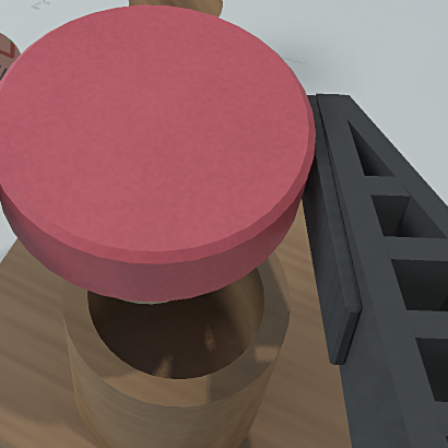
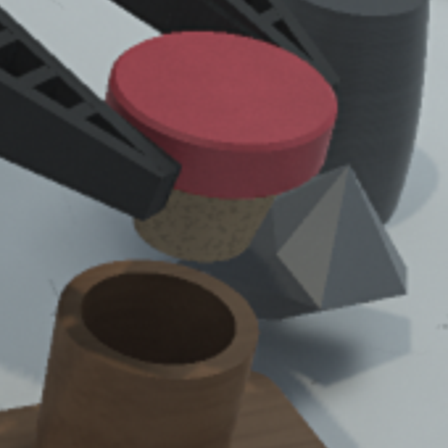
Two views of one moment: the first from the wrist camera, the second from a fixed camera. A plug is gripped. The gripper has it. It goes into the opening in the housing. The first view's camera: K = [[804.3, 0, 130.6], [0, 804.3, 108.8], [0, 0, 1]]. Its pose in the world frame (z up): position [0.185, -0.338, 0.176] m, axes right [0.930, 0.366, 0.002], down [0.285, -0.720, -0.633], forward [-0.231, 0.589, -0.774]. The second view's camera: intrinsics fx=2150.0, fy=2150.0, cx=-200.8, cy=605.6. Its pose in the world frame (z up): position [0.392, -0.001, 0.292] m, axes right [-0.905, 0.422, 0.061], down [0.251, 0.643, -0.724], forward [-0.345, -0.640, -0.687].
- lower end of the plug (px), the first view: [147, 236]
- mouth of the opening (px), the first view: [175, 292]
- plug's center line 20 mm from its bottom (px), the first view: [149, 161]
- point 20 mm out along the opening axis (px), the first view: [181, 232]
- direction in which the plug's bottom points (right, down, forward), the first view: [0.00, 0.63, 0.77]
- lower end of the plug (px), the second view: [192, 228]
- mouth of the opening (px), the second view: [158, 317]
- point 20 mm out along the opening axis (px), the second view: [176, 230]
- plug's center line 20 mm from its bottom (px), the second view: [212, 136]
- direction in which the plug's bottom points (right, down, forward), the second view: [-0.06, 0.72, 0.69]
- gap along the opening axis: 18.4 mm
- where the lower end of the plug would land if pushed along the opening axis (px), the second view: [174, 307]
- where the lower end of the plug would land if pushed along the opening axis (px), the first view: [145, 291]
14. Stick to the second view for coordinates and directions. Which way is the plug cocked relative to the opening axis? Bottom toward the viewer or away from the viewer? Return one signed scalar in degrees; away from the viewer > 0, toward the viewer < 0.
0
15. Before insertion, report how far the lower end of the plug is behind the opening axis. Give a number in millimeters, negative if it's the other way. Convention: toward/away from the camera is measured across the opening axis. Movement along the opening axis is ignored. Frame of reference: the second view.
4.5
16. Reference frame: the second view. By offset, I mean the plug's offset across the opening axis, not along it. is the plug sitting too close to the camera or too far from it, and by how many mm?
too far from the camera, 4.5 mm
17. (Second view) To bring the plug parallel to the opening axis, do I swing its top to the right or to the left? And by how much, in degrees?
0°
